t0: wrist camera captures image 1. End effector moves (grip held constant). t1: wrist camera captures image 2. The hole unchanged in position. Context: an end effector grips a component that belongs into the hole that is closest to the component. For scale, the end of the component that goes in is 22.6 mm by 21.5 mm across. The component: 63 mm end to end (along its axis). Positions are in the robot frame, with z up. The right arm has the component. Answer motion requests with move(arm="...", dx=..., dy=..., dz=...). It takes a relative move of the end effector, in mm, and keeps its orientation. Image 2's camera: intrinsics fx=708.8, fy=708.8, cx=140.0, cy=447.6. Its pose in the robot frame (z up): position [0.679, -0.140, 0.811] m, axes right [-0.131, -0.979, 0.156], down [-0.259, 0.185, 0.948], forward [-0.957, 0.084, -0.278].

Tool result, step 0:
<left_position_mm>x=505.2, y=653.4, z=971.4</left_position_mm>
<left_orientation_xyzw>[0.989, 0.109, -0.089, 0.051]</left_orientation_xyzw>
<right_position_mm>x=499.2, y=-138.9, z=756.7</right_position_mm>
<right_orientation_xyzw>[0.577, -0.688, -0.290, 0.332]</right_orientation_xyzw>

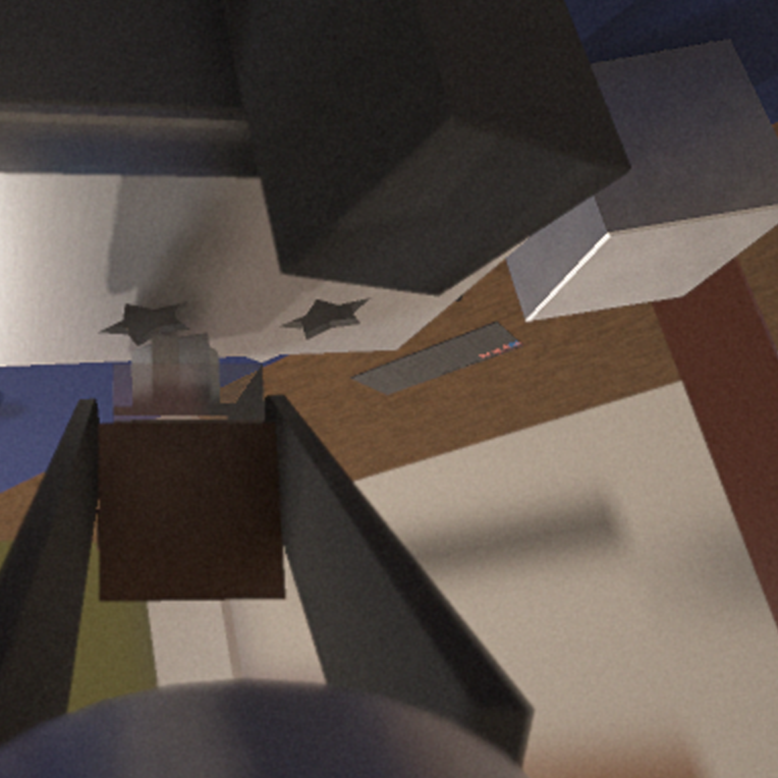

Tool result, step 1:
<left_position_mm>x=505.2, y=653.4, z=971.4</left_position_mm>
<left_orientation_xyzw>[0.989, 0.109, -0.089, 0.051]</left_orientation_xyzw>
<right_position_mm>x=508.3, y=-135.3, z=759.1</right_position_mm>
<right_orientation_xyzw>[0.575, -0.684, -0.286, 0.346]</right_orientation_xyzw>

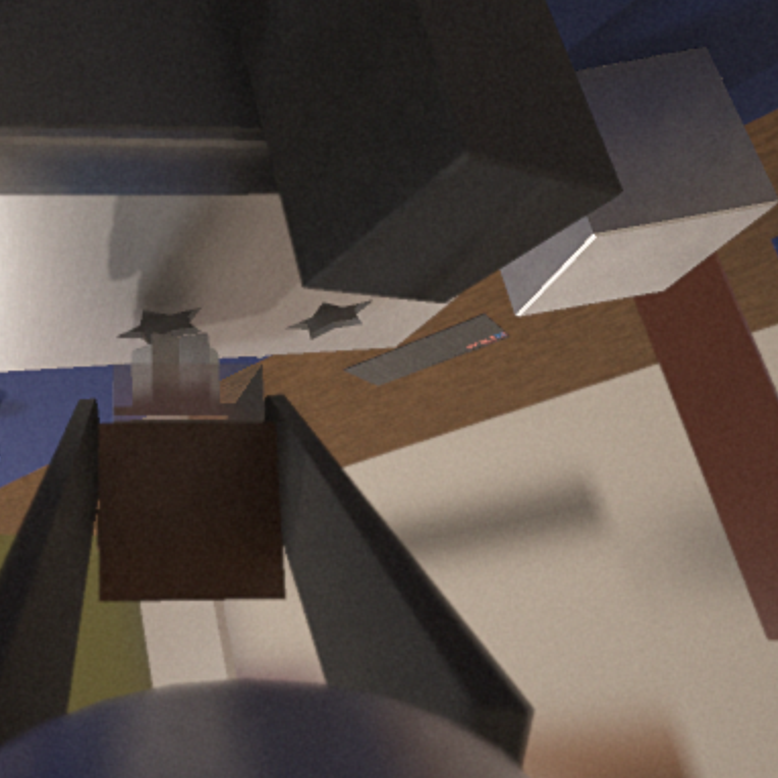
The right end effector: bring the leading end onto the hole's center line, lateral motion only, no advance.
move(arm="right", dx=-1.0, dy=2.5, dz=0.0)
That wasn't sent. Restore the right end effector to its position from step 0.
move(arm="right", dx=-9.1, dy=-3.6, dz=-2.4)
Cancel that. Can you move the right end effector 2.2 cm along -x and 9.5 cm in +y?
move(arm="right", dx=-22.0, dy=95.0, dz=0.0)
